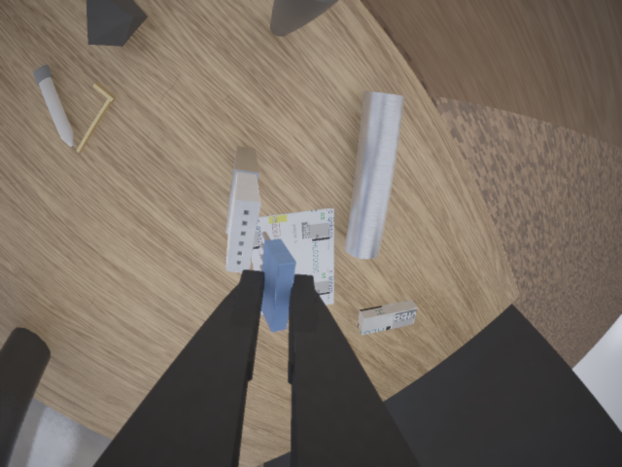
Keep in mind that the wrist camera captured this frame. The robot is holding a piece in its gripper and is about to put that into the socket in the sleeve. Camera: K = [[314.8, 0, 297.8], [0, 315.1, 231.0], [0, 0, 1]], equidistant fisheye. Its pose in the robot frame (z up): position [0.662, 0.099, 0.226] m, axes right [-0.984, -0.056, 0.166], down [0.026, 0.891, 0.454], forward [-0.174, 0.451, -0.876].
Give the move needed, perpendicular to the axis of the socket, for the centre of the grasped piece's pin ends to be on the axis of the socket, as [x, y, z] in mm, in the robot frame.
[7.6, -0.8, 0.0]
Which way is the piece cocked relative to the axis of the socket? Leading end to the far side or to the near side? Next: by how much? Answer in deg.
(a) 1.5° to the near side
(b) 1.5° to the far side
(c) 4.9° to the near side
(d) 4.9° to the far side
c
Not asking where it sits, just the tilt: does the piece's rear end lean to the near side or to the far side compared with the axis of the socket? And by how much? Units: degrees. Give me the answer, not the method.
4.9° to the far side
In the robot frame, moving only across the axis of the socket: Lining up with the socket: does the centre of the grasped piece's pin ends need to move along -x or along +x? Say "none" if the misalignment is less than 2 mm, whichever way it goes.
+x
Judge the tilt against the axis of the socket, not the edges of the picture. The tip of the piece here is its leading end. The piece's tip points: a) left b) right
a
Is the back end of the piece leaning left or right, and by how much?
Right, 13.3°
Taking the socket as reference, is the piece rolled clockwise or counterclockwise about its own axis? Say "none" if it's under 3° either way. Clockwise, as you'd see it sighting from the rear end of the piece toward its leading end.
counterclockwise
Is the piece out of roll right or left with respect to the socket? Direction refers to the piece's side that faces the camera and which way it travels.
left
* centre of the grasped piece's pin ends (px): (261, 261)
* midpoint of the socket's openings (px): (242, 238)
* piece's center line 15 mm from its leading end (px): (274, 284)
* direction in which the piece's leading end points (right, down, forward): [-0.39, -0.50, 0.78]
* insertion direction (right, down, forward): [-0.17, -0.45, 0.88]
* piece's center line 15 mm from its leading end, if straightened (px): (264, 283)
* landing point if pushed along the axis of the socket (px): (259, 240)
